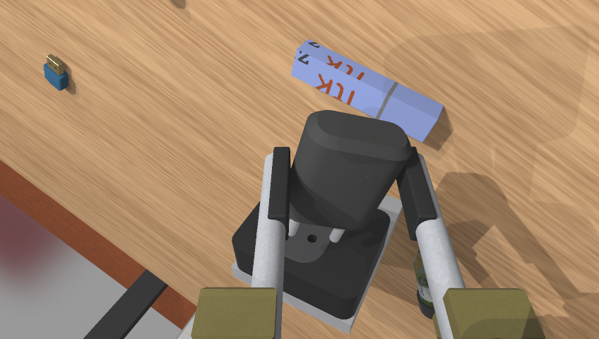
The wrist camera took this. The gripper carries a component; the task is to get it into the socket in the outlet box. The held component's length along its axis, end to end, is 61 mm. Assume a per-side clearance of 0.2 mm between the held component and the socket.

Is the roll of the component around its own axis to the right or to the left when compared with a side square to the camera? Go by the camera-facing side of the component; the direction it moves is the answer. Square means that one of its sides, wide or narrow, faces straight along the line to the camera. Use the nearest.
Right
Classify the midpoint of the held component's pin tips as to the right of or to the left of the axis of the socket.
Right
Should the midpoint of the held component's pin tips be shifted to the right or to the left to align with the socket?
Left
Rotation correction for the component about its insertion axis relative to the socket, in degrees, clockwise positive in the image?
+27
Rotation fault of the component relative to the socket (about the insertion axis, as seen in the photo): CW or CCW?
CCW
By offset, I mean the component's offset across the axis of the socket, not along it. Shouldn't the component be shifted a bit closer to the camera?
No
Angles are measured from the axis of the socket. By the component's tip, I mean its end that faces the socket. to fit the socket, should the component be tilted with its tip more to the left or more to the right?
right
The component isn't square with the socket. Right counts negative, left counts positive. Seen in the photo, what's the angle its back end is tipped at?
-14°
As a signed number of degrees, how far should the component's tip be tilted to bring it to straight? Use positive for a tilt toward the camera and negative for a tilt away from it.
+2°
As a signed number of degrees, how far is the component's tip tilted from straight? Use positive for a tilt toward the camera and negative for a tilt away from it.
-2°
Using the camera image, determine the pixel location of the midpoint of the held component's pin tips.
(312, 235)
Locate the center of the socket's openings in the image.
(294, 231)
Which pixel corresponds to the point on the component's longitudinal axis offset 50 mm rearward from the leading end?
(351, 153)
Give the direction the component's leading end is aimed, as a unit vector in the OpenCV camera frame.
[-0.23, 0.67, 0.71]
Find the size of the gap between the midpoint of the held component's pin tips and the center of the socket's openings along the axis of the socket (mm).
19.1 mm
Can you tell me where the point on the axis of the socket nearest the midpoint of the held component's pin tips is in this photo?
(294, 205)
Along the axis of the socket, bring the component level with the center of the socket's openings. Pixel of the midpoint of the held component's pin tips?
(311, 260)
